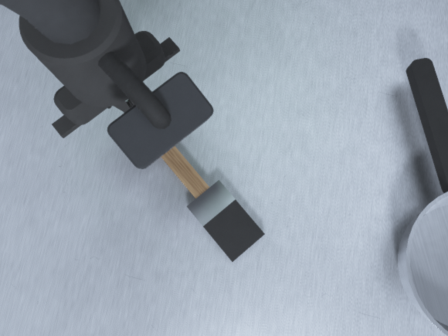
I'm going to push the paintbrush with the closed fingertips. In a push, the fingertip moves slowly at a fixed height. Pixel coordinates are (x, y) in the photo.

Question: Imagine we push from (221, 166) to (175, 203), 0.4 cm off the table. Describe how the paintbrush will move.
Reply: It slides, and turns counterclockwise by about 30° (seen from above).
